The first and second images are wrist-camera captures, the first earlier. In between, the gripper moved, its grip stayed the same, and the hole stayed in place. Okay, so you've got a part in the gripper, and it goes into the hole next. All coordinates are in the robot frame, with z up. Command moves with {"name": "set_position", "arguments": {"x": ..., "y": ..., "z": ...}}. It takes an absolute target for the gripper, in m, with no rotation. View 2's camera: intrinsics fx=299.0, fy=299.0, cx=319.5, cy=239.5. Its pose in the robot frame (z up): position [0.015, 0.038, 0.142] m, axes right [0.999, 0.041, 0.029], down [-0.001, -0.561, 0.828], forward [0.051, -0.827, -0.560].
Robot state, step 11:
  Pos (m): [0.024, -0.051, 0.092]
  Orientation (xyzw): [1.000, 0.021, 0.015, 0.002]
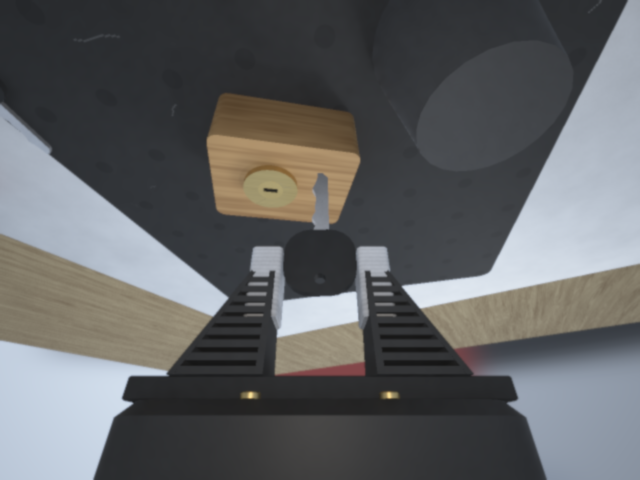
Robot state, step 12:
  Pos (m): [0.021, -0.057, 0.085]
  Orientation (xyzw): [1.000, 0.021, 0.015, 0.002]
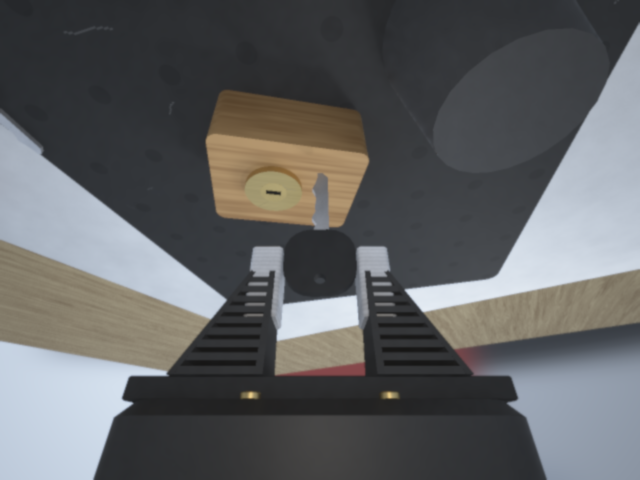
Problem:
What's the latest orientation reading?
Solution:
[1.000, 0.021, 0.015, 0.002]

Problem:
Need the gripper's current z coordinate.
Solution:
0.085

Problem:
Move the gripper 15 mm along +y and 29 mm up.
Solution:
{"name": "set_position", "arguments": {"x": 0.021, "y": -0.042, "z": 0.114}}
